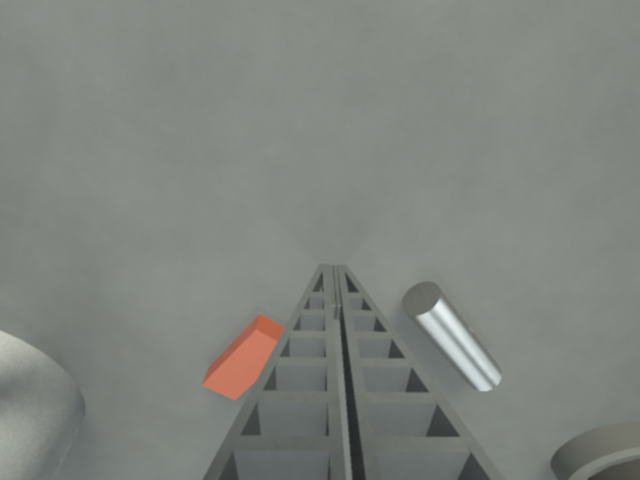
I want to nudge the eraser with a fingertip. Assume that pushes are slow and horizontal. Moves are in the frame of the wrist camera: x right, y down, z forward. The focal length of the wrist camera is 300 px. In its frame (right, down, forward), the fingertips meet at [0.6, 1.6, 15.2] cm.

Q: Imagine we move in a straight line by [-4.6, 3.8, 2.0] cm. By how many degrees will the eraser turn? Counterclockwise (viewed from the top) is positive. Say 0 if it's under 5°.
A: 16

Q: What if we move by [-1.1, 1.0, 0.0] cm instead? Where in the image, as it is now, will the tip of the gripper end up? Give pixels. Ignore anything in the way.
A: [310, 289]
